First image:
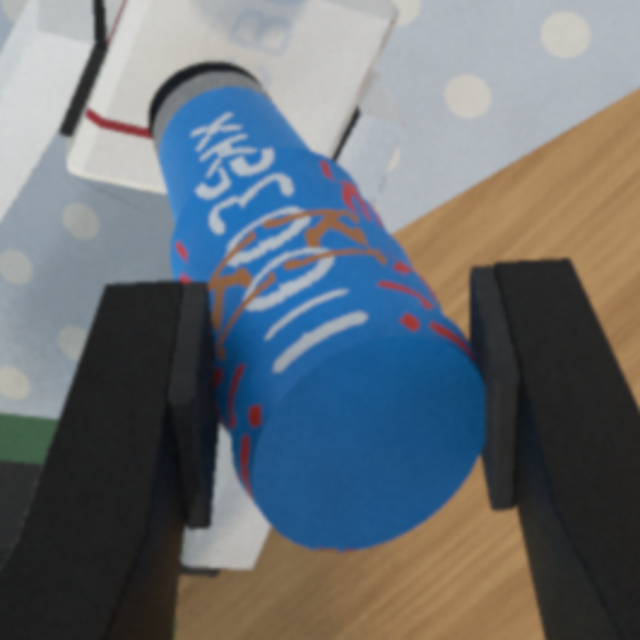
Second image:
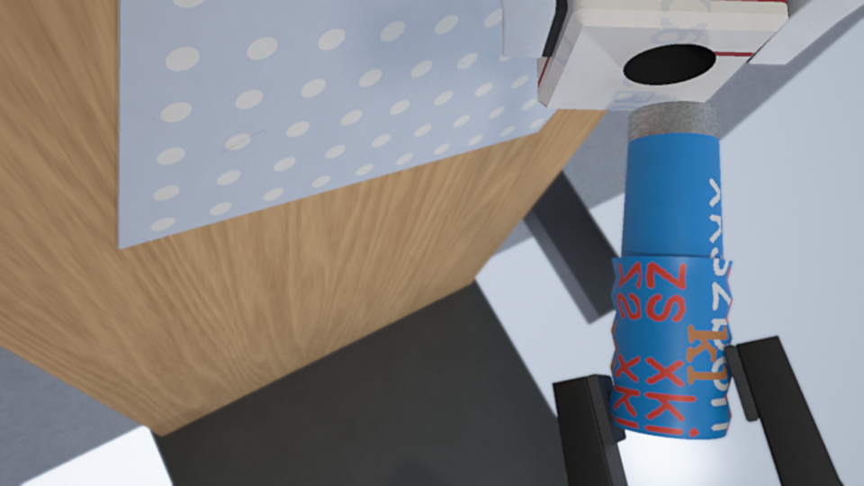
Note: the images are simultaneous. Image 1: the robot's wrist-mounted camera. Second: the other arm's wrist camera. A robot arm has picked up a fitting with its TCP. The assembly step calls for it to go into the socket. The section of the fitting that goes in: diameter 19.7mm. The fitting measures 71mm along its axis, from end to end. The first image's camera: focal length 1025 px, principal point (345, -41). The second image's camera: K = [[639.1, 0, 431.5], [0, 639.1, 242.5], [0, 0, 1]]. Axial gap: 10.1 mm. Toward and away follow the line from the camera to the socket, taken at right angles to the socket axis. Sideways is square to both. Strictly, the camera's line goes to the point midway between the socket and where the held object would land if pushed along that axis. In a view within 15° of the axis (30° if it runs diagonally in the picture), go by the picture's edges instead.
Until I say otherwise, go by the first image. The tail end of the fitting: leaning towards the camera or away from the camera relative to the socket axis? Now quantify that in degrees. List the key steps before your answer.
If it were straight, the fitting would be seen about 33° from end-on
It's seen about 28° from end-on
Its tail end leans 33 - 28 = 5° towards the camera, so its tip points away from the camera
Answer: towards, 5 degrees

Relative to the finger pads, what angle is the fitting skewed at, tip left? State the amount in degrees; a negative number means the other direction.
17

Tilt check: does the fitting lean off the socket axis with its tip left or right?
left

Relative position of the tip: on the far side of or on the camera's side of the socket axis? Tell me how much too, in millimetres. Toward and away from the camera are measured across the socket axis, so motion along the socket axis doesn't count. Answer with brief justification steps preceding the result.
The first image: tip at (214, 128), socket at (208, 114)
The second image: tip at (673, 112), socket at (668, 65)
Let g be the gap along the axis, d the offset away from the first image's camera, and s the offset to the right in the first image
s ≈ 0.4 mm
In the first image it looks 2.4 mm out along the axis: 0.54 g + 0.84 d = 2.4
In the second image it looks 10.6 mm out along the axis: 0.9 g - 0.43 d + 0.1 s = 10.6
Solving: g = 10.0 mm, d = -3.6 mm
Answer: camera's side, 3.6 mm
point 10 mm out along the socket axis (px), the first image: (217, 147)
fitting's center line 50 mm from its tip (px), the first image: (308, 314)
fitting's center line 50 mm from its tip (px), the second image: (669, 331)
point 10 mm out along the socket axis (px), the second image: (670, 106)
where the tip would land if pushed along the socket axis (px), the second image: (670, 72)
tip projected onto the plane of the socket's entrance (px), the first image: (205, 95)
